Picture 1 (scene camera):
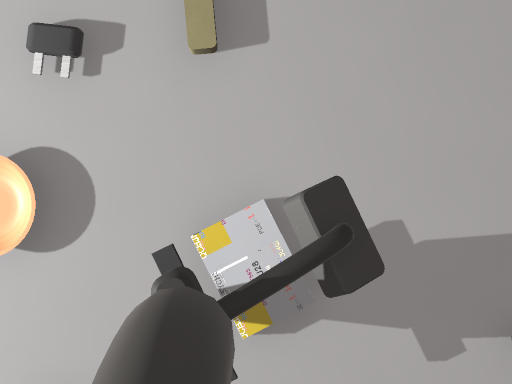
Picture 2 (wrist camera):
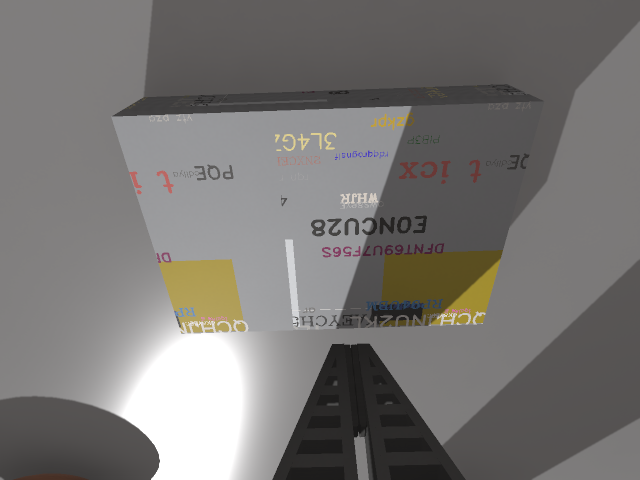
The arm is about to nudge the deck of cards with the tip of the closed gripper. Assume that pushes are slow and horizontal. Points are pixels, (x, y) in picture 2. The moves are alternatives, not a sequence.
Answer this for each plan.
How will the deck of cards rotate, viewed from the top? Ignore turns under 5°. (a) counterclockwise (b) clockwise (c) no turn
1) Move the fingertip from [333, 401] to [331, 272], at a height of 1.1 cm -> c
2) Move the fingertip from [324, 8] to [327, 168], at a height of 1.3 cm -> c
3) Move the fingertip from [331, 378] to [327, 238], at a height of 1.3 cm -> c
